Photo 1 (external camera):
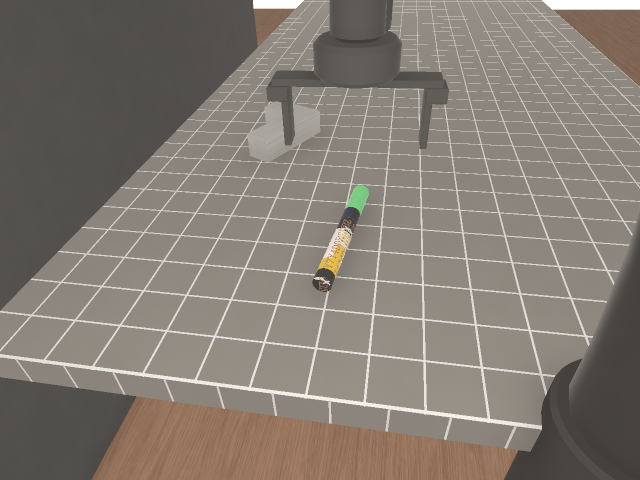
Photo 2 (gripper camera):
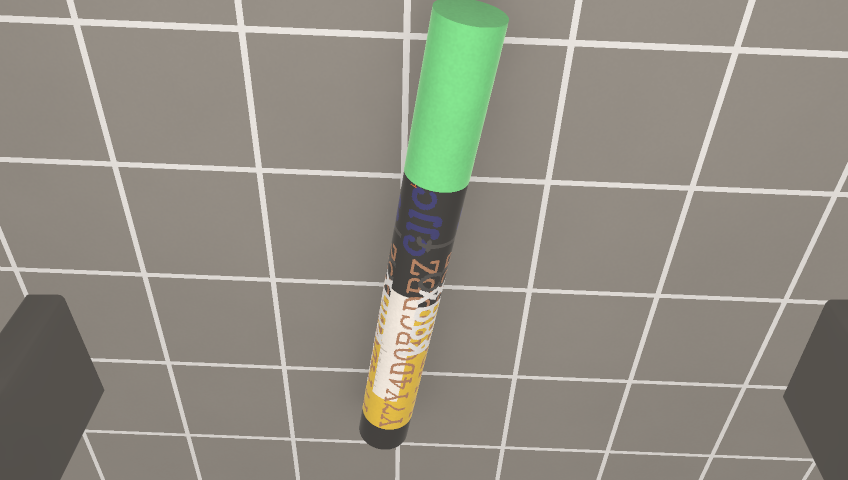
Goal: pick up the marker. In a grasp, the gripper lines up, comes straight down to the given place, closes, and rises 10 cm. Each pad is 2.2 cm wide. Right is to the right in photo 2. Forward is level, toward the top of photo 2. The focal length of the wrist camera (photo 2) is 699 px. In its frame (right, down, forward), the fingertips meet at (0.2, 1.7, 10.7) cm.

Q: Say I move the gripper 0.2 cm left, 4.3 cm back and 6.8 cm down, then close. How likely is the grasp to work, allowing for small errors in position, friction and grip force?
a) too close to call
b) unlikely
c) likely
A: a

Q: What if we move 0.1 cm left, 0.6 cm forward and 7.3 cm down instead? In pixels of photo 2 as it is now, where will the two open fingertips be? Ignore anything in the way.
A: (201, 99) and (677, 99)

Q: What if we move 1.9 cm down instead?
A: (130, 266) and (757, 269)
